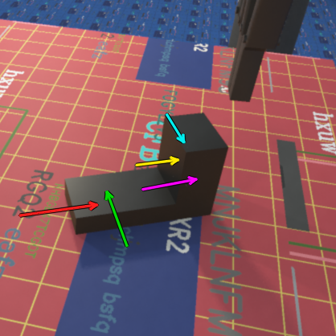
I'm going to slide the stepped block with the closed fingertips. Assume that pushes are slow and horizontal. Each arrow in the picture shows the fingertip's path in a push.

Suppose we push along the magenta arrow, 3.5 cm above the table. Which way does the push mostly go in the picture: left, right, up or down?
right

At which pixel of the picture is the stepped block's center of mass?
(160, 179)

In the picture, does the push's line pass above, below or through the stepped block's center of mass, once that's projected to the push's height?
Below it

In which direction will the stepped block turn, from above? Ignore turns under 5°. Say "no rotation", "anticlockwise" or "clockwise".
anticlockwise
